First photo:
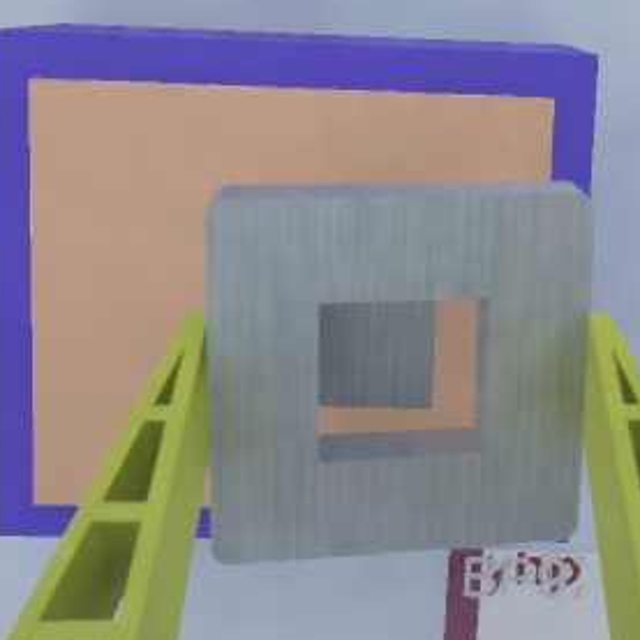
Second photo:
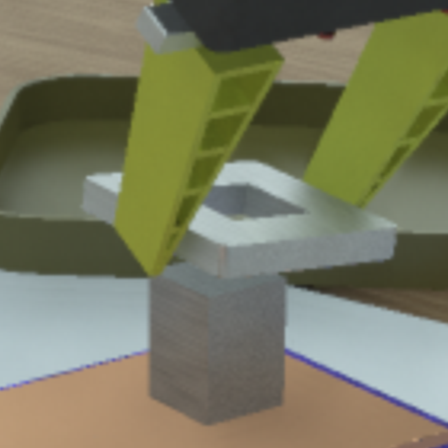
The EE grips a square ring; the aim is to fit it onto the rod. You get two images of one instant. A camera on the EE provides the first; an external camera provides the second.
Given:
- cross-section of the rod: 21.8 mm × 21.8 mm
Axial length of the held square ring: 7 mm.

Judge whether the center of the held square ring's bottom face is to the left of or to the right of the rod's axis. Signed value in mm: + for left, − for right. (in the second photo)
-4
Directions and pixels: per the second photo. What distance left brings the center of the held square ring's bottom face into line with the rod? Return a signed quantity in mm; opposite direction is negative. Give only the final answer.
+4
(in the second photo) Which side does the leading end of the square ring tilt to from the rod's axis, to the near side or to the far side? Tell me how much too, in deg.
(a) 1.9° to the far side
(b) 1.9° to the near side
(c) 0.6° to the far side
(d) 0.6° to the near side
b
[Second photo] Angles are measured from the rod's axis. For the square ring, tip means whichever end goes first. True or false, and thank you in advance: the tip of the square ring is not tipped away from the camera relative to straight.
True
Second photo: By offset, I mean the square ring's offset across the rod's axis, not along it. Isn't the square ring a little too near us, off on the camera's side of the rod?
No
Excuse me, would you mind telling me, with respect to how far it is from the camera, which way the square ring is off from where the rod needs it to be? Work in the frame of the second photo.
Too far from the camera
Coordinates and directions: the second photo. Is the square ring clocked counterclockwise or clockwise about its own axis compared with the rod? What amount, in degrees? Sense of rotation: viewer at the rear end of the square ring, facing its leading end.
counterclockwise, 1.2°
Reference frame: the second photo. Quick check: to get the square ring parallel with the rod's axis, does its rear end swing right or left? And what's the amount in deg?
left, 6.8°
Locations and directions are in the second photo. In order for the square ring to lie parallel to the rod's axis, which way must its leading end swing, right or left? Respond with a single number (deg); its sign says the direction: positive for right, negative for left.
+6.8
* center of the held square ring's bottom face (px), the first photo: (397,357)
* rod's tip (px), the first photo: (361,338)
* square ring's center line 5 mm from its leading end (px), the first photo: (401,372)
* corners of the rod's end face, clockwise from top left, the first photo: (289,265), (437,269), (431,409), (286,406)
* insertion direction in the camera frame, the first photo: [-0.06, -0.13, 0.99]
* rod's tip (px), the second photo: (217,274)
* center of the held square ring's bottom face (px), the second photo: (236,233)
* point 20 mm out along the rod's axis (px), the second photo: (219,188)
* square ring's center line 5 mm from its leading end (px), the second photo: (239,212)
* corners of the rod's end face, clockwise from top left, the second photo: (149,270), (226,251), (286,278), (208,297)
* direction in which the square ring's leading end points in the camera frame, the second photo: [-0.13, 0.93, 0.34]
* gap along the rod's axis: 8 mm
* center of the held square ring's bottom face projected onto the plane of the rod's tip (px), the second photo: (236,269)
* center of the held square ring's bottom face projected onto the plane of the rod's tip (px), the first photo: (398,336)
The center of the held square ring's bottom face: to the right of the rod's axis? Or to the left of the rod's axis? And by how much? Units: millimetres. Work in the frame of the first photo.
right, 5 mm
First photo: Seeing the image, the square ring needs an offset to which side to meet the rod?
The left
